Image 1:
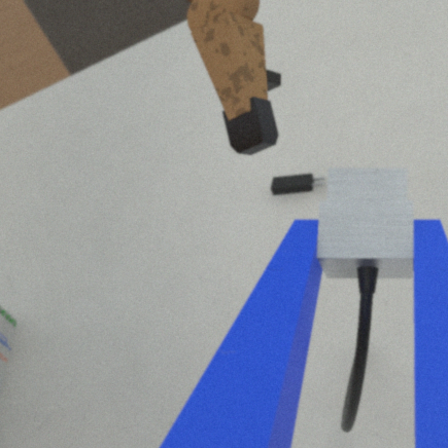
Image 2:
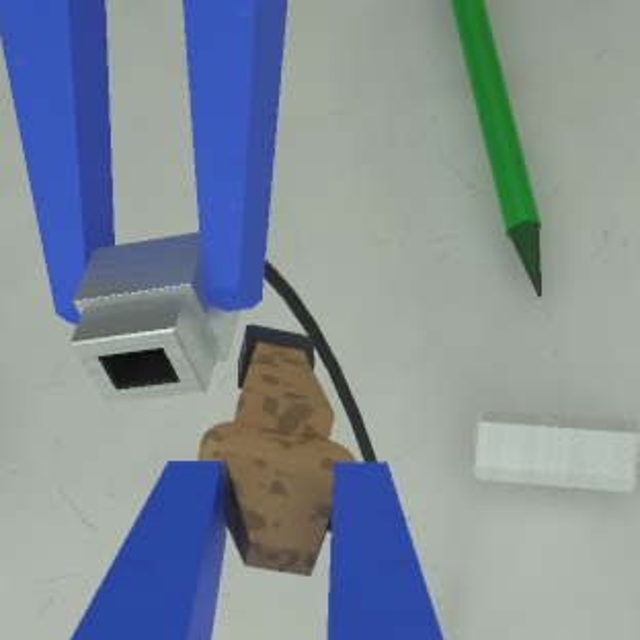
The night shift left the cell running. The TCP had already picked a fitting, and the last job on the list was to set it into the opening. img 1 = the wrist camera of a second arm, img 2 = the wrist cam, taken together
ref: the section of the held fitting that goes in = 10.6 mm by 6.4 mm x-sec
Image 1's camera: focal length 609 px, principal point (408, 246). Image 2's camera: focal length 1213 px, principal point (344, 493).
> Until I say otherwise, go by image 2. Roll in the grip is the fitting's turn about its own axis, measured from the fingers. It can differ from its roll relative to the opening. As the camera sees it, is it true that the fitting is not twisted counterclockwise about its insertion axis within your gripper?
Yes

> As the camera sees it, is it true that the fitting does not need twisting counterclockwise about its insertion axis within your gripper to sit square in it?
No

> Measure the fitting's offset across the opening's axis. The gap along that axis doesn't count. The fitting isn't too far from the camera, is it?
No, it isn't.

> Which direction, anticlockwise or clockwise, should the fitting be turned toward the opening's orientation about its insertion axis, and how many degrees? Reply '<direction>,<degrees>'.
anticlockwise,29

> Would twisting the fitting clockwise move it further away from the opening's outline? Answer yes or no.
Yes

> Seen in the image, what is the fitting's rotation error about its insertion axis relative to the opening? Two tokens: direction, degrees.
clockwise 29

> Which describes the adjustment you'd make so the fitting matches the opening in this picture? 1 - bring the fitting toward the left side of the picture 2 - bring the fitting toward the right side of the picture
1

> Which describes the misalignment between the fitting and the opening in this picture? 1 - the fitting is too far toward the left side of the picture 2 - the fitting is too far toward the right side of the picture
2

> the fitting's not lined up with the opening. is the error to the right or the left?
to the right

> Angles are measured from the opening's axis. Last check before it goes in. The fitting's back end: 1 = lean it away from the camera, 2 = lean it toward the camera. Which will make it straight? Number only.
1

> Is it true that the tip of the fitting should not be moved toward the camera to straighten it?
No

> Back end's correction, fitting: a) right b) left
b
